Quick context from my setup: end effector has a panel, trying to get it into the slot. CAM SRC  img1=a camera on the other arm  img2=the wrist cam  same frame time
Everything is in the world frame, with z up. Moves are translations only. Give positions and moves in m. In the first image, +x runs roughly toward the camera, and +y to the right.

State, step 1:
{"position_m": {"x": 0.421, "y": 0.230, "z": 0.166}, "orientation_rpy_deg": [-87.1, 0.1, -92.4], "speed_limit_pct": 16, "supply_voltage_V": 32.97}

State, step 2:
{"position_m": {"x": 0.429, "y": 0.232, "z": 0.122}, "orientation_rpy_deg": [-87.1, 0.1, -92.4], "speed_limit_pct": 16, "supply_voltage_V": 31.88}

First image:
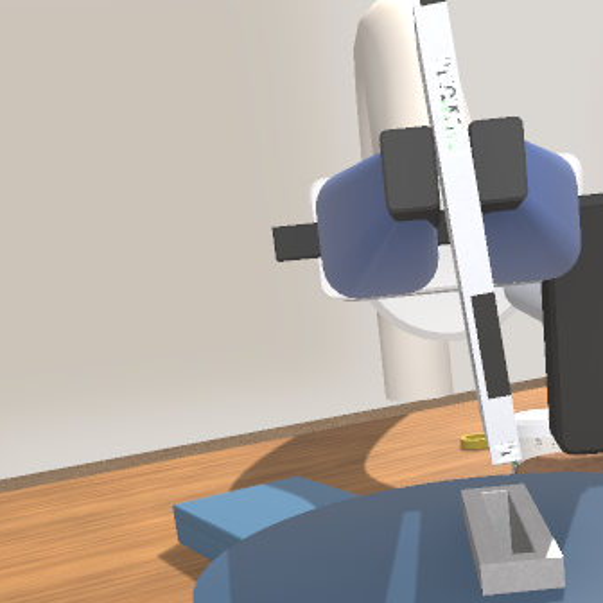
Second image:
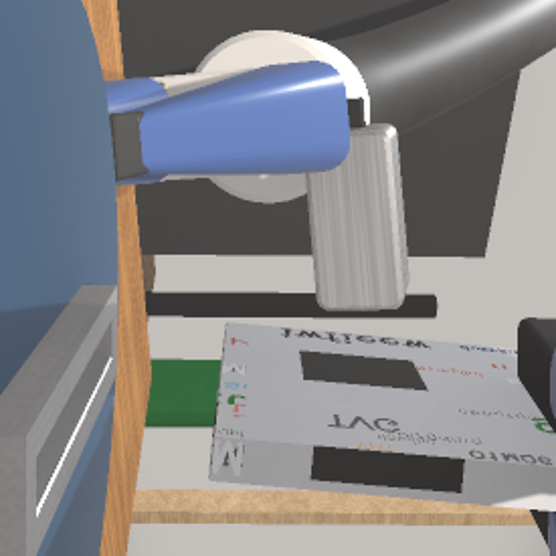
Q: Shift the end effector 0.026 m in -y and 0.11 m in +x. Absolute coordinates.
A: {"x": 0.539, "y": 0.206, "z": 0.122}

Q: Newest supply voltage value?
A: 31.88 V

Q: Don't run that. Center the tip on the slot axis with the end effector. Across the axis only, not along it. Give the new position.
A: {"x": 0.425, "y": 0.232, "z": 0.122}

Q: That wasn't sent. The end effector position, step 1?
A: {"x": 0.421, "y": 0.230, "z": 0.166}

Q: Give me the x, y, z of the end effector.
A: {"x": 0.429, "y": 0.232, "z": 0.122}
